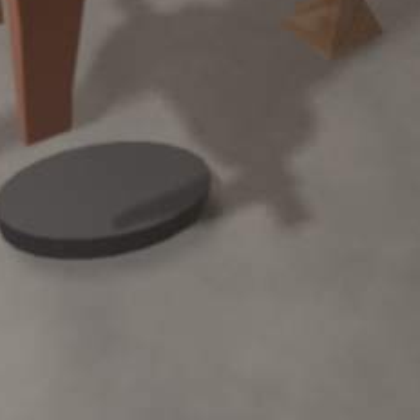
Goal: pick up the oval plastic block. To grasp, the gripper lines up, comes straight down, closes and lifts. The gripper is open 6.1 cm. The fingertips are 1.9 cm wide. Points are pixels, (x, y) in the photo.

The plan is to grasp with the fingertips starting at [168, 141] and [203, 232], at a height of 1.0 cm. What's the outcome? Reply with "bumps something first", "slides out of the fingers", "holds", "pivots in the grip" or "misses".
holds
